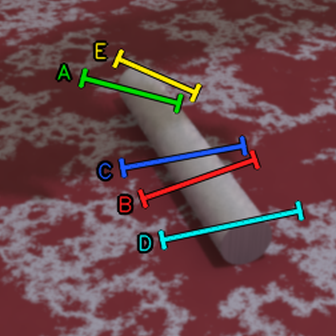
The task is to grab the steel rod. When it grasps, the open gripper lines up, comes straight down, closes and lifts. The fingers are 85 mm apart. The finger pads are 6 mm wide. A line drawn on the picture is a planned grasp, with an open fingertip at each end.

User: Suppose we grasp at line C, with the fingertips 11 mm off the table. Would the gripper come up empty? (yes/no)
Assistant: no
